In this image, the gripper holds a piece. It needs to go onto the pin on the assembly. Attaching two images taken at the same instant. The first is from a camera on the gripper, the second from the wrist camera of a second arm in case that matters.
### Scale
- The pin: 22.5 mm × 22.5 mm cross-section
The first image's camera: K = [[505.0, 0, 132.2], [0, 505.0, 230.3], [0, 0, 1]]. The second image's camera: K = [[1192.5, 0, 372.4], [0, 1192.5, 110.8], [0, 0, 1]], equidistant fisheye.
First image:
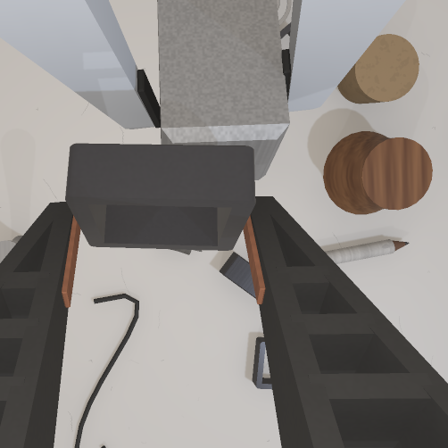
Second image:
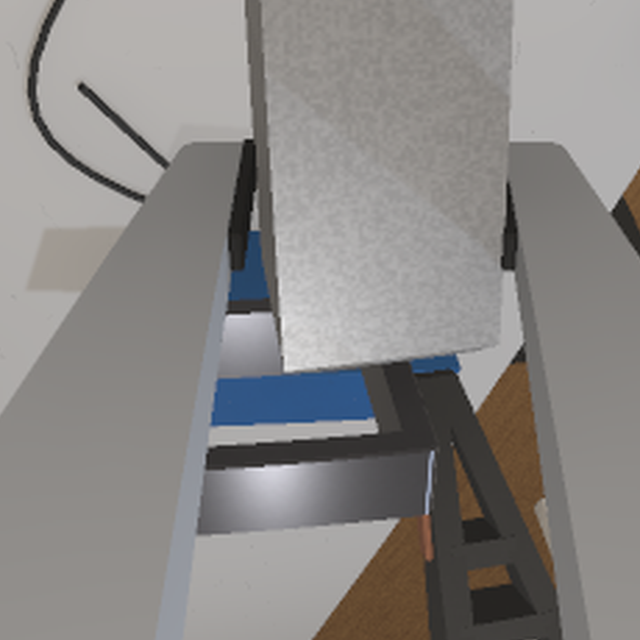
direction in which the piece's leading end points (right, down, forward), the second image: [0.04, -0.91, -0.42]
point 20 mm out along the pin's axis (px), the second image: (376, 447)
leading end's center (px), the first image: (161, 180)

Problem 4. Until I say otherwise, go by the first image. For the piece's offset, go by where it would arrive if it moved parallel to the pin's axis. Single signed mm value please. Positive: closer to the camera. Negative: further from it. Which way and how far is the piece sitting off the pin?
3.6

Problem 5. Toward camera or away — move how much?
3.6 mm away from the camera.
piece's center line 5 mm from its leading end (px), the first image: (160, 204)
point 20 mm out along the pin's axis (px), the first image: (225, 262)
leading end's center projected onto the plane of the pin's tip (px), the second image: (274, 340)
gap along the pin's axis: 4.4 mm
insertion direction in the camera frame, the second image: [-0.02, -0.90, -0.43]

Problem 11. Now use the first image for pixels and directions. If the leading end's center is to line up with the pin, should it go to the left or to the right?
right

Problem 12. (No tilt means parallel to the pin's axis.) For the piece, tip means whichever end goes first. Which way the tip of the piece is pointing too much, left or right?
It points too much to the right.

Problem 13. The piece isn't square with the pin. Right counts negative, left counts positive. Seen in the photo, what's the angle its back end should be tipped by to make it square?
-3°
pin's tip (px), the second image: (373, 313)
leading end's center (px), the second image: (276, 372)
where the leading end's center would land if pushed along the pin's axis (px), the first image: (160, 158)
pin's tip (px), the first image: (219, 163)
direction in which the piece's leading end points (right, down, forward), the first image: [0.05, -0.96, 0.29]
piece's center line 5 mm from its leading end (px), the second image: (277, 407)

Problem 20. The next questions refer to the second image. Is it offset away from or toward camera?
Toward

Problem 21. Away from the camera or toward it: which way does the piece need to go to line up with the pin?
away

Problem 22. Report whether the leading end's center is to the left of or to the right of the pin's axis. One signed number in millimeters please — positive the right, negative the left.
-11.0
